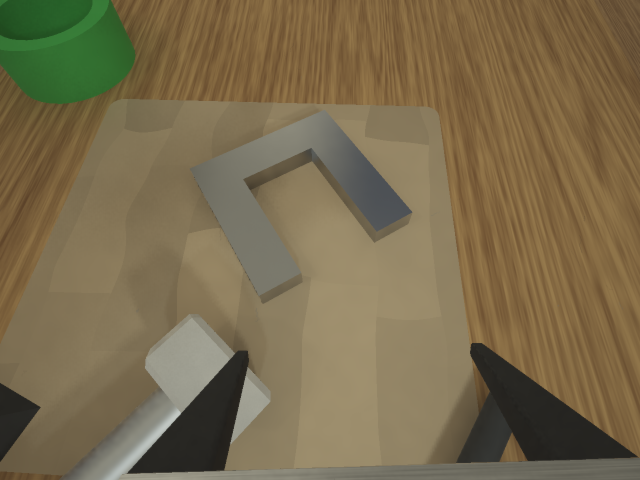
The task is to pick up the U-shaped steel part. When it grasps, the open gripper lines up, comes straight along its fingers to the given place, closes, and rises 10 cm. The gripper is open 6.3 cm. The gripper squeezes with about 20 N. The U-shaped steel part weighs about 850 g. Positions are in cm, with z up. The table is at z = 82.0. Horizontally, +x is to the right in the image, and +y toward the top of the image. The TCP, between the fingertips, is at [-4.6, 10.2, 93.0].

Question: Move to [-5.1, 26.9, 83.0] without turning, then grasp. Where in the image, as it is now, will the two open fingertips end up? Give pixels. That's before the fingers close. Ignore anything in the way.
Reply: [287, 150] and [374, 147]

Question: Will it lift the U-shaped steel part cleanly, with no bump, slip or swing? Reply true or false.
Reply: false

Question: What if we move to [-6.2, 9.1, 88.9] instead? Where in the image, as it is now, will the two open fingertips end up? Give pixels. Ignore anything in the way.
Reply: [221, 410] and [395, 405]

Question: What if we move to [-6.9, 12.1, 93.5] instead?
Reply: [173, 288] and [385, 281]

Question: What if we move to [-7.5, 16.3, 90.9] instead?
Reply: [200, 214] and [353, 209]

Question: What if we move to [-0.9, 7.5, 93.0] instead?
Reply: [384, 465] and [638, 457]

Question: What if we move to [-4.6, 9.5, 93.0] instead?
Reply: [246, 381] and [475, 373]

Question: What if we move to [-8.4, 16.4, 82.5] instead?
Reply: [225, 288] and [329, 285]

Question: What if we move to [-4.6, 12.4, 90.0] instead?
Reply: [266, 313] and [432, 308]
